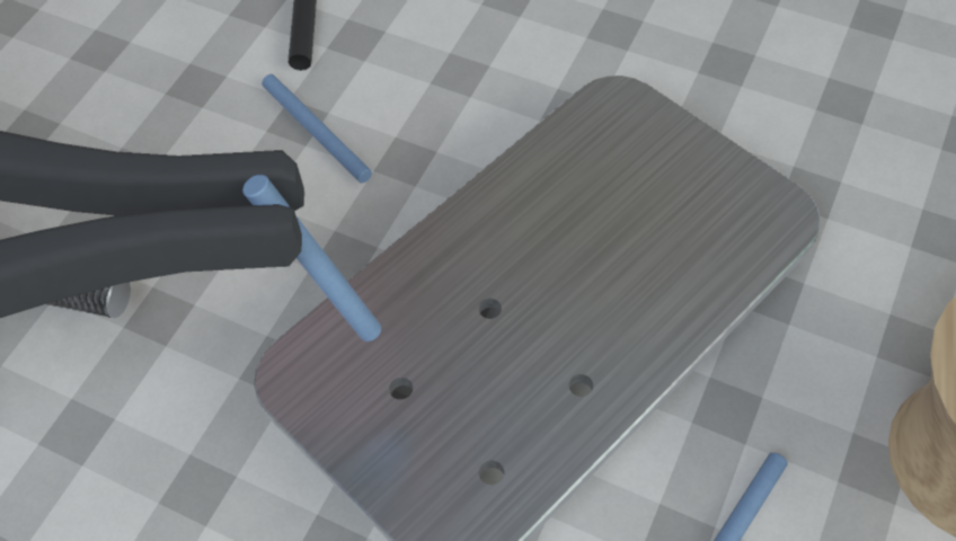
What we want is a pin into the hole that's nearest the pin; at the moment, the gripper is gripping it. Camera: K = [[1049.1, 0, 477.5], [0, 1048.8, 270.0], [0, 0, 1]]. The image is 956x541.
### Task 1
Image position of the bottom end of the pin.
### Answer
(370, 331)

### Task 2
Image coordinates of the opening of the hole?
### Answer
(401, 388)

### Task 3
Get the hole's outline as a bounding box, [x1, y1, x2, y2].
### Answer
[388, 377, 413, 399]

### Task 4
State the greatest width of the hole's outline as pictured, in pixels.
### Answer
25 px

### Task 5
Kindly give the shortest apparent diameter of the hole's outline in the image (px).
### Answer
22 px

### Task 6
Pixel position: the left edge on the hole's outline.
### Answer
(389, 391)

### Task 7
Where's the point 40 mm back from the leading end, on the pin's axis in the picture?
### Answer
(262, 194)

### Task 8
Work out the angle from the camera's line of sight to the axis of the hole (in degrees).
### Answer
26.0°

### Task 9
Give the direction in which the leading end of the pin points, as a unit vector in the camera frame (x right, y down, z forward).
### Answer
[0.33, 0.56, 0.76]

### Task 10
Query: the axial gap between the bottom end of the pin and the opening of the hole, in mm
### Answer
23 mm

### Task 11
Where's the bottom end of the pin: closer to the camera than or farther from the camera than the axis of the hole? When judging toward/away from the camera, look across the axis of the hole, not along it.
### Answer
Farther

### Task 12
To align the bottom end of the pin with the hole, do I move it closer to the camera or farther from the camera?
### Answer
Closer

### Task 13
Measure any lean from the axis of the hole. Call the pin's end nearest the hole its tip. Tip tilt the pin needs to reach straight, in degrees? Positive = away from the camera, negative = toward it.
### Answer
+9.5°

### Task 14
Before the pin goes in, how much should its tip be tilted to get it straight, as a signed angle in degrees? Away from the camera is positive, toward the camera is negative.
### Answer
+9.5°
